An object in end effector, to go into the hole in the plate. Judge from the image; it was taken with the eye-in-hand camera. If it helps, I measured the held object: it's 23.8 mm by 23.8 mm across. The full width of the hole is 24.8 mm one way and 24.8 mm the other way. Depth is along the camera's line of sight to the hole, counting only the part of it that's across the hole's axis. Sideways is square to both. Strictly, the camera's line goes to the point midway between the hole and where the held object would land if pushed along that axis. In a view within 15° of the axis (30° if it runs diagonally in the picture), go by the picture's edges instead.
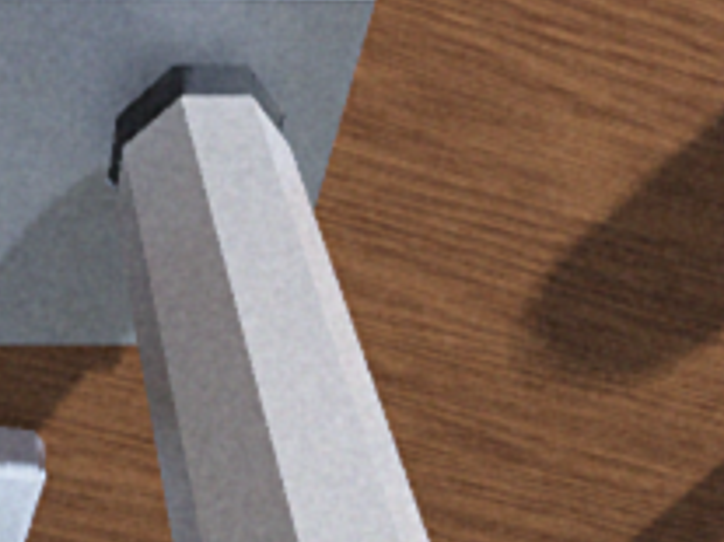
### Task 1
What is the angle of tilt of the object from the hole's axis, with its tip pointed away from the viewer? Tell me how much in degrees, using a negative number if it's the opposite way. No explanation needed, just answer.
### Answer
0.0
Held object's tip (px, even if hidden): [198, 175]
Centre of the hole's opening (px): [194, 149]
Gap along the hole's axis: 7.2 mm
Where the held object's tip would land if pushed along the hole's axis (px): [191, 149]
